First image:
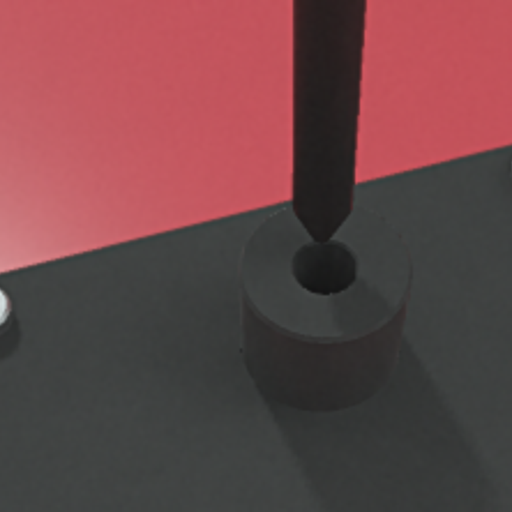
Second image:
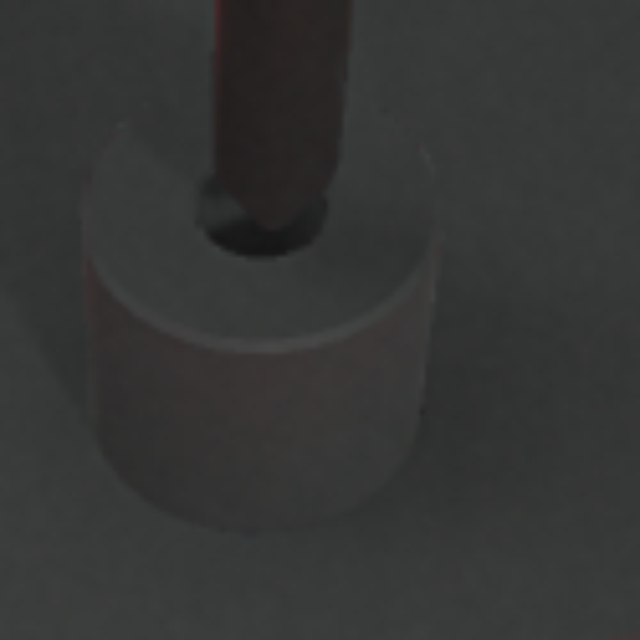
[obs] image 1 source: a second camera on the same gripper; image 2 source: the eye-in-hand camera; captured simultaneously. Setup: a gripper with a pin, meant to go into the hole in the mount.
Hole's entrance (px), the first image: (325, 266)
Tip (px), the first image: (321, 236)
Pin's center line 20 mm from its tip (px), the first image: (329, 28)
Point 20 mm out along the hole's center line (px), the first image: (336, 91)
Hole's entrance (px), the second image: (261, 203)
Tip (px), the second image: (272, 212)
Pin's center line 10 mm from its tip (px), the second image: (282, 35)
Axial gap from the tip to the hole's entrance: 2 mm
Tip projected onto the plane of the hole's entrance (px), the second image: (271, 241)
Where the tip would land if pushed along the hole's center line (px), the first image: (320, 247)

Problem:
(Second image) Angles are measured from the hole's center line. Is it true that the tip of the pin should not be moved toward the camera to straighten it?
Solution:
No

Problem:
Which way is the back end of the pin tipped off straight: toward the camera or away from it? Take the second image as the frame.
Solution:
The back end is tipped toward the camera.

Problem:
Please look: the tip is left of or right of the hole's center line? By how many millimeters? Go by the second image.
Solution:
Right, 1 mm

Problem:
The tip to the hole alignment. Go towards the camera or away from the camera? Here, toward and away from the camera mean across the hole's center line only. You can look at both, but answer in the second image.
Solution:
Away

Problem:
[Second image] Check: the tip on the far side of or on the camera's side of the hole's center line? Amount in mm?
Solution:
Camera's side, 2 mm

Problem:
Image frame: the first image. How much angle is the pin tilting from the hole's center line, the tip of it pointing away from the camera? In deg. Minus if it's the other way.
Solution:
-8
